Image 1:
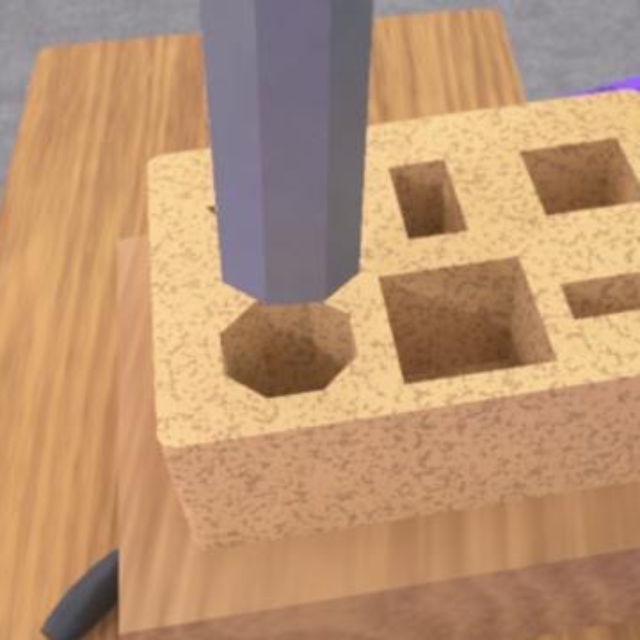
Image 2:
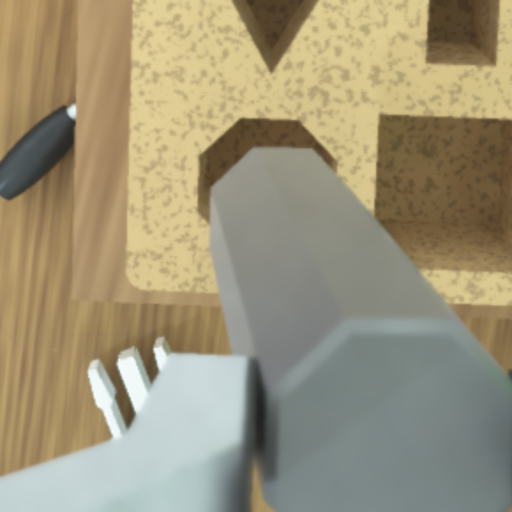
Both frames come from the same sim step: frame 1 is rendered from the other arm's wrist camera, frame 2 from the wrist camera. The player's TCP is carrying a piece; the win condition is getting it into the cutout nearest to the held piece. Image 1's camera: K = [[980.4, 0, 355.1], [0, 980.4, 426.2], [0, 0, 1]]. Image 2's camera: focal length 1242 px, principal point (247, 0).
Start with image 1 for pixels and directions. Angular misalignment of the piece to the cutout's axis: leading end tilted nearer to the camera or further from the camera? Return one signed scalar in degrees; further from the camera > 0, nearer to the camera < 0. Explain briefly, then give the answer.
Leading end at (288, 264)
50 mm back along its center line: (284, 24)
If it were straight, that would be at (254, 37)
The difference has a component of 11.0 px further from the camera
At about 3.28 px/mm, that's 11.0 / 3.28 = 3.4 mm
Its rear end leans asin(3.4 / 50) = 4° that way, so its leading end points nearer to the camera
So: -4
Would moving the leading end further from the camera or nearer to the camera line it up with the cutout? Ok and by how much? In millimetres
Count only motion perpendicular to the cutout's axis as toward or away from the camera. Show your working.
Image 1: leading end at (288, 264), cutout at (287, 344)
Image 2: leading end at (279, 216), cutout at (267, 186)
Let g be the gap along the axis, d the offset away from image 1's camera, and s the offset to the right in image 1
s ≈ 2.7 mm
In image 1 it looks 16.0 mm out along the axis: 0.68 g + 0.73 d - 0.01 s = 16.0
In image 2 it looks 5.7 mm out along the axis: 0.25 g - 0.97 d + 0.01 s = 5.7
Solving: g = 23.4 mm, d = 0.2 mm
So: nearer, 0.2 mm
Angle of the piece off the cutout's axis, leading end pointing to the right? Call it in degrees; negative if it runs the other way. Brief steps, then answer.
Leading end at (288, 264)
50 mm back along its center line: (284, 24)
If it were straight, that would be at (254, 37)
The difference has a component of 31.6 px to the right
At about 6.08 px/mm, that's 31.6 / 6.08 = 5.2 mm
Its rear end leans asin(5.2 / 50) = 6° that way, so its leading end points to the left
So: -6
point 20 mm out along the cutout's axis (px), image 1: (277, 278)
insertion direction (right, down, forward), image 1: [0.06, 0.61, 0.79]
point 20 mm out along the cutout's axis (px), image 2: (266, 212)
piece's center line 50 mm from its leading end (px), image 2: (314, 287)
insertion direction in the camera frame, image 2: [0.02, -0.11, 0.99]
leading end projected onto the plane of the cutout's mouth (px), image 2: (279, 186)
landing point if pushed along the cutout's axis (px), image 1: (299, 341)
